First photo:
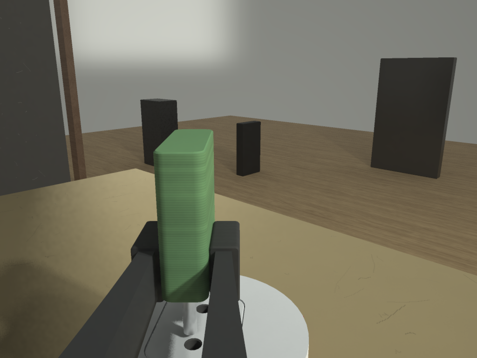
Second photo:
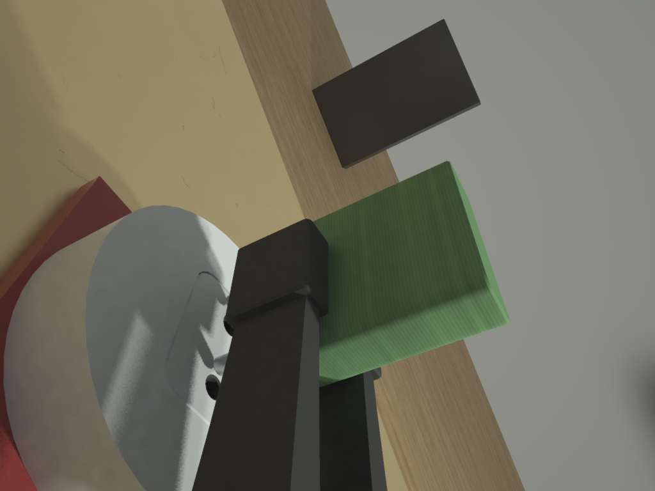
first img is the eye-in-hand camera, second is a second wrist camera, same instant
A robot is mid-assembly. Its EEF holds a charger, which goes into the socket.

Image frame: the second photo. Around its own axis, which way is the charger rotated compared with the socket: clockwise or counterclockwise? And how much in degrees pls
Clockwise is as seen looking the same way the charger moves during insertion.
counterclockwise, 5 deg
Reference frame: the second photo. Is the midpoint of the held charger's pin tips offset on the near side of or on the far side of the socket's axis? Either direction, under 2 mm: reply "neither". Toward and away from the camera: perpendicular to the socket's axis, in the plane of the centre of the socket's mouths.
neither
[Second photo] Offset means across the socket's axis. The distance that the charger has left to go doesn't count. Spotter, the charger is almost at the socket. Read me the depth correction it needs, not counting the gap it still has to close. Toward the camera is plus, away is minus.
+1.5 mm
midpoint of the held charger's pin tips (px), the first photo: [193, 314]
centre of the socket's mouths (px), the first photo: [198, 325]
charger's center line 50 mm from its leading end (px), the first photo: [188, 175]
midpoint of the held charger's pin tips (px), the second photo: [224, 333]
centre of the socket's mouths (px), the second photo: [222, 354]
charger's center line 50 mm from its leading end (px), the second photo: [423, 254]
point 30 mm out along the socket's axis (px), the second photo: [336, 310]
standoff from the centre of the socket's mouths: 1.4 mm
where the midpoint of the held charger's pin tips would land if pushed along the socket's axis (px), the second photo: [219, 335]
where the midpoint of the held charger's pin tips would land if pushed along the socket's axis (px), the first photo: [193, 317]
